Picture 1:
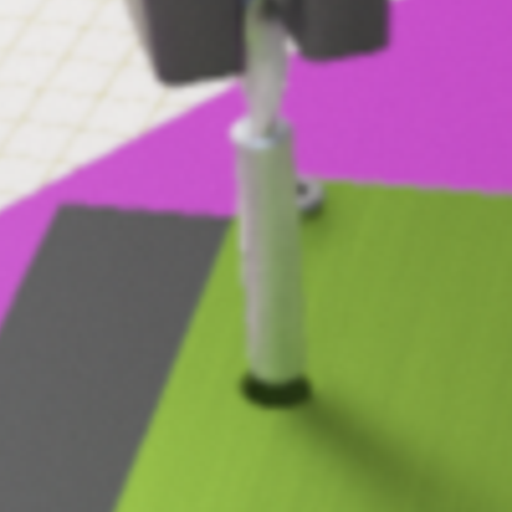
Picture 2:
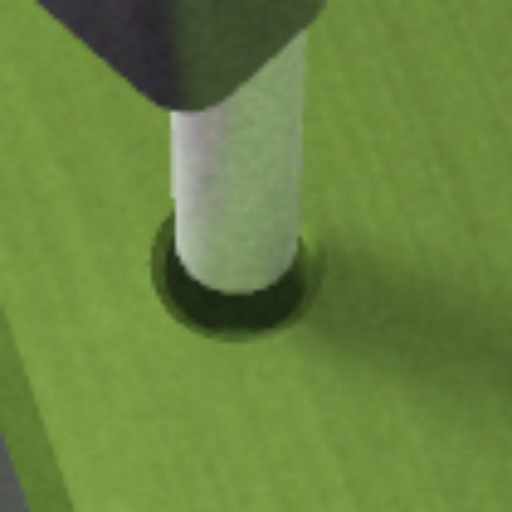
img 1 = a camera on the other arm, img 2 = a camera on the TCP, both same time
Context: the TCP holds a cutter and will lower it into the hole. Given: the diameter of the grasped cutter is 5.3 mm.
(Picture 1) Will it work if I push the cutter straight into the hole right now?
Yes. It's lined up and straight, so push it straight in.
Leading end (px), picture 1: (278, 368)
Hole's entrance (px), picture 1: (278, 384)
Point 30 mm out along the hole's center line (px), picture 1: (261, 110)
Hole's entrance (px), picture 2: (237, 263)
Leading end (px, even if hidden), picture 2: (237, 242)
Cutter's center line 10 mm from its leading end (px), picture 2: (237, 142)
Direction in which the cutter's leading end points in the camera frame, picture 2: [0.00, 0.41, 0.91]
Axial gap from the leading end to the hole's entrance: 1.8 mm
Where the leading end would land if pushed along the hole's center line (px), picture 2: (237, 258)
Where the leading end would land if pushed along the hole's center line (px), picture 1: (279, 383)
